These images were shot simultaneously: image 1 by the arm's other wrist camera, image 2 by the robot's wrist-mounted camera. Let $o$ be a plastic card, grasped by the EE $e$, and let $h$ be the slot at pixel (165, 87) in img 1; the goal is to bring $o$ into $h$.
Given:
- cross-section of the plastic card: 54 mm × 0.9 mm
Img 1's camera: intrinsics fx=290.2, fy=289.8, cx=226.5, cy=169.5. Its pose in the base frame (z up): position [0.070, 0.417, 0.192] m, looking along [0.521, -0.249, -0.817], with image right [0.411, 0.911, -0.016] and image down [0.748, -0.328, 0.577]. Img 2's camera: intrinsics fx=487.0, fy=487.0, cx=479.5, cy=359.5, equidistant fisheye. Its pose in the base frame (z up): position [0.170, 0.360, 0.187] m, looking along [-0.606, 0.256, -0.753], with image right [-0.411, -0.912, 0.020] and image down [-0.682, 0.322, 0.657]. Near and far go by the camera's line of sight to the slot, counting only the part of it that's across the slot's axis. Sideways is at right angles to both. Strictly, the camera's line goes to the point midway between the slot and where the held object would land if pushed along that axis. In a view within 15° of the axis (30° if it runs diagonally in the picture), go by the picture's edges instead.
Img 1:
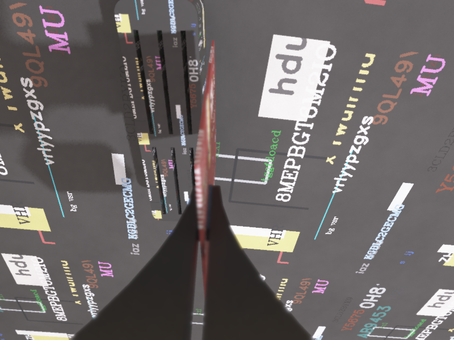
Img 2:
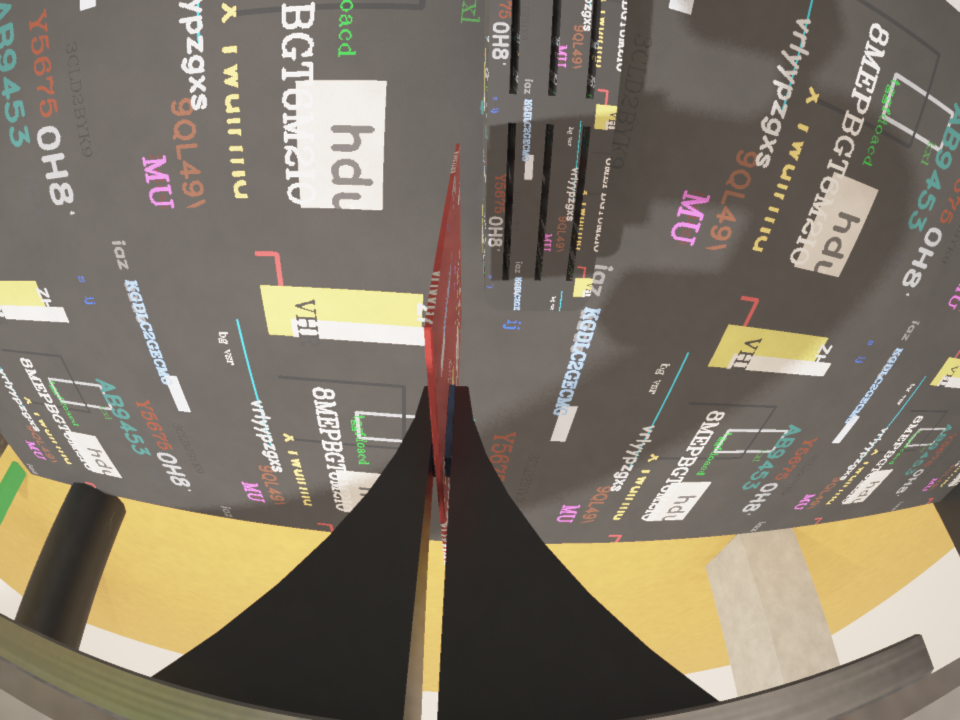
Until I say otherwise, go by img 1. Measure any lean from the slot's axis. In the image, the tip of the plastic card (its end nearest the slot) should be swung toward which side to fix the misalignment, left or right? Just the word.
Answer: right
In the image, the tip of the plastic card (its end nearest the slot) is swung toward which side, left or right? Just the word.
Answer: left
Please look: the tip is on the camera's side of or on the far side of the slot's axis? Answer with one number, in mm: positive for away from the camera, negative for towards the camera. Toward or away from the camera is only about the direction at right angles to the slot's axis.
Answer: -11
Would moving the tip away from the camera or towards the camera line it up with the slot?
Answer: Away
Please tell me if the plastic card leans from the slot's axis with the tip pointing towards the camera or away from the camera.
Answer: Towards
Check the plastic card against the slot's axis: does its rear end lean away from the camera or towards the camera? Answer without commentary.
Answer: Away
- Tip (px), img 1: (214, 100)
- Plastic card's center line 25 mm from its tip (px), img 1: (212, 127)
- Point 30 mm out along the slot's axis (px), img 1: (153, 111)
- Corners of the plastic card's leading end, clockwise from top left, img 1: (212, 43), (214, 43), (216, 146), (214, 146)
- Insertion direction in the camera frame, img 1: [0.02, -0.58, 0.82]
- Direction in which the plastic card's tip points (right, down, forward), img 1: [0.00, -0.62, 0.79]
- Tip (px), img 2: (459, 235)
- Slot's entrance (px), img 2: (543, 207)
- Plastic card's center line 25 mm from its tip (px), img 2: (455, 277)
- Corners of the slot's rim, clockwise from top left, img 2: (546, 124), (554, 124), (540, 280), (534, 280)
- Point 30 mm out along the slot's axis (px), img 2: (558, 251)
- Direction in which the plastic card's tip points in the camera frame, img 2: [0.00, -0.62, 0.79]
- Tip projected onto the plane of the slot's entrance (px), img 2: (460, 209)
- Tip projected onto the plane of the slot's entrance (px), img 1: (216, 86)
